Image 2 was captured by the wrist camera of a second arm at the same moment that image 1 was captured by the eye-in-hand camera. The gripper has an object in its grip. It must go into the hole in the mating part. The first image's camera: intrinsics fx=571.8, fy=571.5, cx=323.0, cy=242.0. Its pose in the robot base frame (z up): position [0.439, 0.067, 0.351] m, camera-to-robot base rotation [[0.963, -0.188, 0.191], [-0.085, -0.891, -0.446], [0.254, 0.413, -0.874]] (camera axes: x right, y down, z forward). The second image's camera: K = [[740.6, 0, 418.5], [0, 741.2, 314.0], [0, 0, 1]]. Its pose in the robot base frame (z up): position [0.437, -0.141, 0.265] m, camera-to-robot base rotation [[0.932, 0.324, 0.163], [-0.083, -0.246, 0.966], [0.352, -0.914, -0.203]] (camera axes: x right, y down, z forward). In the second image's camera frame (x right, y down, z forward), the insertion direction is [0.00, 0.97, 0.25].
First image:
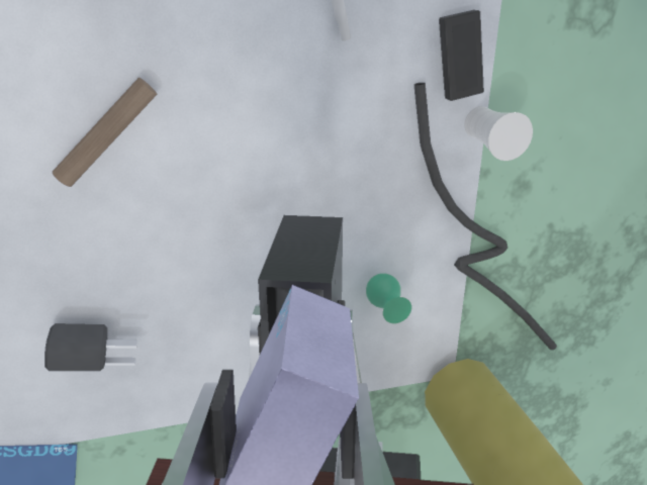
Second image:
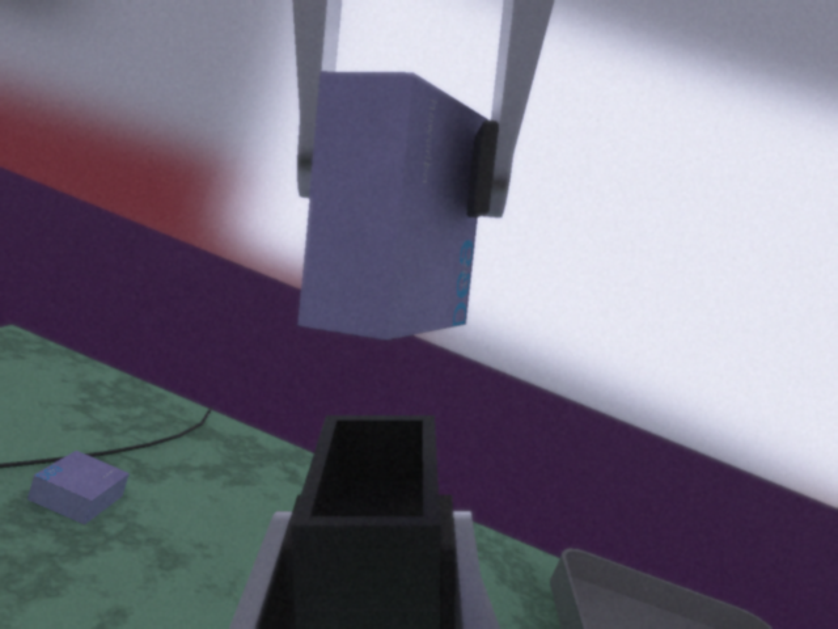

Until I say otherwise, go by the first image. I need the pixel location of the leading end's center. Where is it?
(293, 354)

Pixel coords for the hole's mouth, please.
(296, 339)

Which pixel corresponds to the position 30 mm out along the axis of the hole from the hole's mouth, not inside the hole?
(278, 414)

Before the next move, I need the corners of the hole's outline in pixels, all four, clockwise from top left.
(266, 286), (323, 289), (323, 388), (271, 385)

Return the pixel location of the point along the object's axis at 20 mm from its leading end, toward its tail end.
(288, 400)

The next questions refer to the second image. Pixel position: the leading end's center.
(390, 325)

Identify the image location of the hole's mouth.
(374, 461)

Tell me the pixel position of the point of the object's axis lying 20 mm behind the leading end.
(402, 206)

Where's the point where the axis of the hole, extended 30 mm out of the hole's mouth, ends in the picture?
(371, 279)

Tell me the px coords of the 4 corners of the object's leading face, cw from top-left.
(297, 325), (393, 314), (466, 325), (386, 340)

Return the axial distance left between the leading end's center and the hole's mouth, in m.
0.0199

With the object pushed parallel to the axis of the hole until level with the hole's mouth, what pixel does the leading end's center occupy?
(391, 434)

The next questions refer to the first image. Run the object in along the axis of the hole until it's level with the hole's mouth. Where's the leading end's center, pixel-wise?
(303, 309)

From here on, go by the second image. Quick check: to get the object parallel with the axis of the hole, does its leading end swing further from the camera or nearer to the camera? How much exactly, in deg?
8° further

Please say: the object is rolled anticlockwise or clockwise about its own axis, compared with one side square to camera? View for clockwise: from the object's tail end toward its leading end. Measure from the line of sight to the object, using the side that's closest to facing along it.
clockwise

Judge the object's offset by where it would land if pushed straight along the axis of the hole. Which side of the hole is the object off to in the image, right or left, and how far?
Right, 3.0 mm

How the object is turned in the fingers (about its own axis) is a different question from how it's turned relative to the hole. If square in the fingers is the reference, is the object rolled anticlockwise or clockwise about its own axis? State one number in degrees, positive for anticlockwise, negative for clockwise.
-24

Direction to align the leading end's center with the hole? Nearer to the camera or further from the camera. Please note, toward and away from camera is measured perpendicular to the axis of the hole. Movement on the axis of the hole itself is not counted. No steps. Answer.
nearer

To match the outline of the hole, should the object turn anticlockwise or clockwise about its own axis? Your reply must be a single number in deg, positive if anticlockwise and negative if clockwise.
24

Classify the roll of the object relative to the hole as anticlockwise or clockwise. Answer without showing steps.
clockwise

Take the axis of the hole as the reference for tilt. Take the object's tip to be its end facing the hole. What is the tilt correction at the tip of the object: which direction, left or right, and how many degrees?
Right, 6°

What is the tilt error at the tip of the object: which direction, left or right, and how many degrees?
Left, 6°
